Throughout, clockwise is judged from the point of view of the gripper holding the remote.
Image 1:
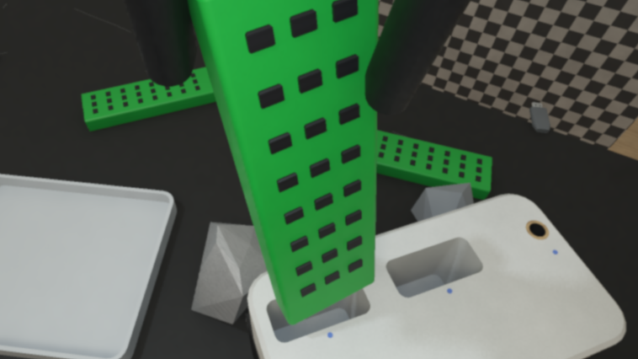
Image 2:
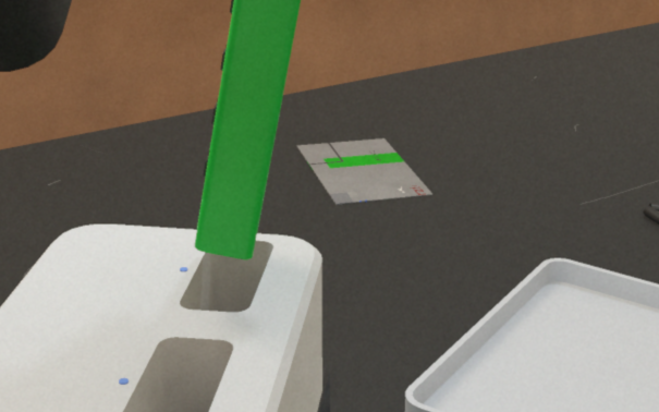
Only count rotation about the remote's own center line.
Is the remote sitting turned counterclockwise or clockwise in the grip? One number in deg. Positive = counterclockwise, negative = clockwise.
29

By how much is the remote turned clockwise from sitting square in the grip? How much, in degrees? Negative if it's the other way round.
-29

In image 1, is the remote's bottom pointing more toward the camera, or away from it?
Away
